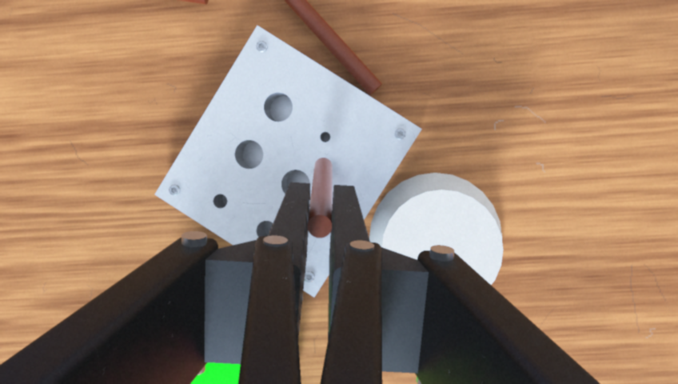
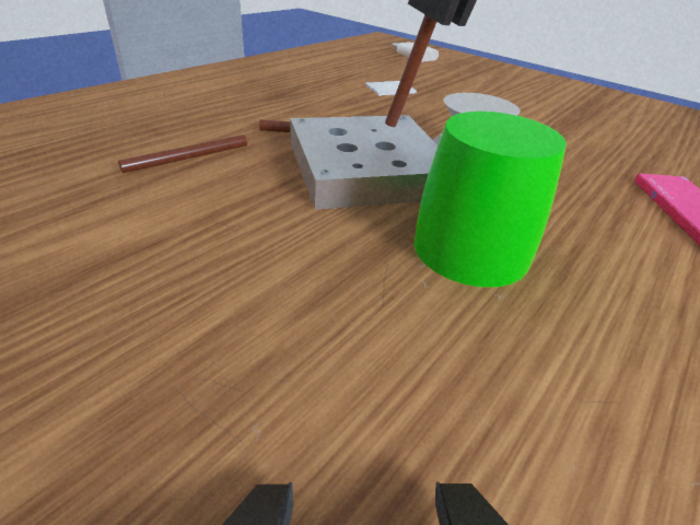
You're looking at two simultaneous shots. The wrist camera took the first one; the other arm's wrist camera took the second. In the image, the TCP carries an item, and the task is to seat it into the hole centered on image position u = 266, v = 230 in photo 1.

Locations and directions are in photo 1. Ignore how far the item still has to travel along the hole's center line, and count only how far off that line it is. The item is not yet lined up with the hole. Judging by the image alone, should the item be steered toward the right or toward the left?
Toward the left

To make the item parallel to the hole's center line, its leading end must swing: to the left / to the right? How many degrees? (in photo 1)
right, 5°

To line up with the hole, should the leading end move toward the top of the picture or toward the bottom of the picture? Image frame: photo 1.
down

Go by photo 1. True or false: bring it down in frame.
True

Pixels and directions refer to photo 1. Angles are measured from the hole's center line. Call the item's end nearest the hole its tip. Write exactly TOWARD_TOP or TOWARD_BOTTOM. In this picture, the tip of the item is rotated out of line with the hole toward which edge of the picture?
TOWARD_TOP
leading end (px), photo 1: (323, 166)
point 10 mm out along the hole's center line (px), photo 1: (261, 234)
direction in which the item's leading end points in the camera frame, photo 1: [-0.01, -0.27, 0.96]
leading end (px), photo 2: (390, 123)
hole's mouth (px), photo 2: (398, 163)
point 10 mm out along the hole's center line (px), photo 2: (401, 143)
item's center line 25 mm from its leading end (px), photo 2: (408, 76)
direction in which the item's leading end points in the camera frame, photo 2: [-0.29, 0.69, 0.66]
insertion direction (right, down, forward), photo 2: [-0.07, 0.78, 0.62]
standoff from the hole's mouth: 6.8 mm
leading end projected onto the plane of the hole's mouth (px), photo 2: (389, 136)
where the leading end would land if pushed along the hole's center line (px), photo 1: (325, 166)

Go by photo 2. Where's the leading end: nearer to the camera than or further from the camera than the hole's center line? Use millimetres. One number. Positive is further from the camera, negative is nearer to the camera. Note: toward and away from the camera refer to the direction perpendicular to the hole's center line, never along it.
30.9

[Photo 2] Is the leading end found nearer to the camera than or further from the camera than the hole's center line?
further
